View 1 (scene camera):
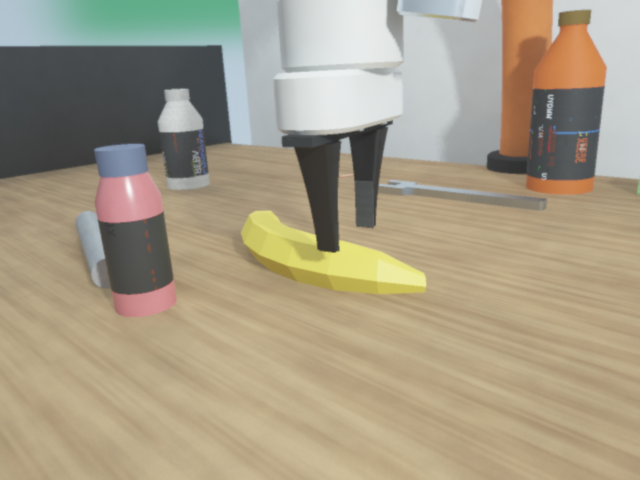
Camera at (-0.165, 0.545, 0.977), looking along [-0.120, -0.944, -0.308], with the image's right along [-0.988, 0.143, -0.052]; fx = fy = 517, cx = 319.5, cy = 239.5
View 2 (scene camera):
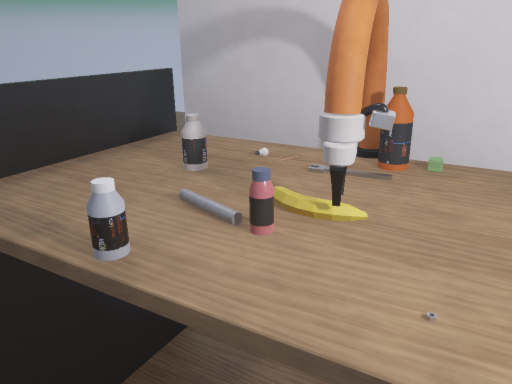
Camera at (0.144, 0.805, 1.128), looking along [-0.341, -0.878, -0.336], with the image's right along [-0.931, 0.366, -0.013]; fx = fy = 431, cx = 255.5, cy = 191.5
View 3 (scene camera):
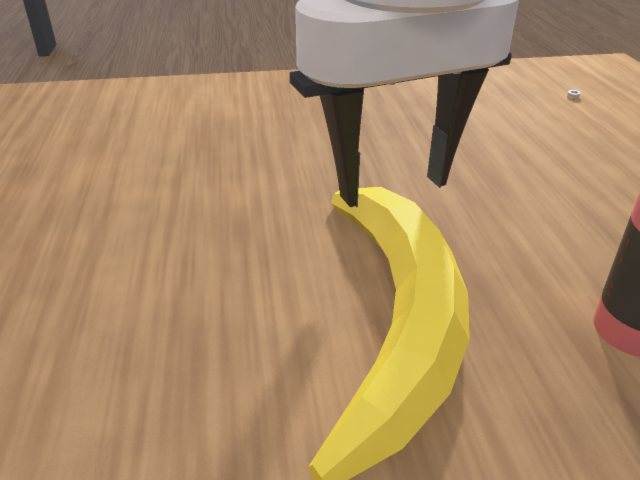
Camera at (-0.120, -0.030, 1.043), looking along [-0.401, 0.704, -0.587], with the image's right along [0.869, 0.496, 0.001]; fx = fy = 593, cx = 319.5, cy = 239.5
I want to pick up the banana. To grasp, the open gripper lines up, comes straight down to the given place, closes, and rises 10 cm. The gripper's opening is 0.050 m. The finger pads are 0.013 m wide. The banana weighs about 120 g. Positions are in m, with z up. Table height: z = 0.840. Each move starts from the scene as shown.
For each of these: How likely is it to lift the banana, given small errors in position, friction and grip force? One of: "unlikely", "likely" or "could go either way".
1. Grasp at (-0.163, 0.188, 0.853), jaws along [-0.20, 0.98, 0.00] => unlikely
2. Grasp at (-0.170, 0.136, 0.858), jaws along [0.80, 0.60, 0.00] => unlikely
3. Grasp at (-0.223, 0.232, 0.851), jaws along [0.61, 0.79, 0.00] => likely
